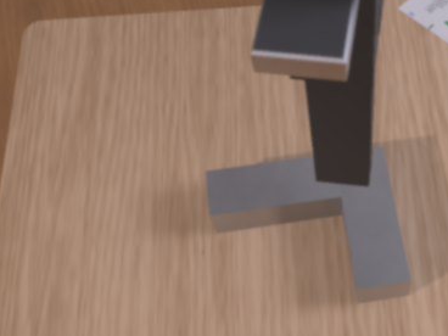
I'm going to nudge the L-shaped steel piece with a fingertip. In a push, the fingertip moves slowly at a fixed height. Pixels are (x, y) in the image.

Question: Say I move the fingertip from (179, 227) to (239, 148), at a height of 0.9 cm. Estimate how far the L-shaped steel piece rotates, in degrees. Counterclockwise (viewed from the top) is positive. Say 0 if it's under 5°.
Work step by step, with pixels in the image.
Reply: In the image, it goes mostly up.
The center of mass is at (325, 209).
The push's line passes left of the center of mass.
Pushing up, left of the center of mass, turns it clockwise.
Answer: -26
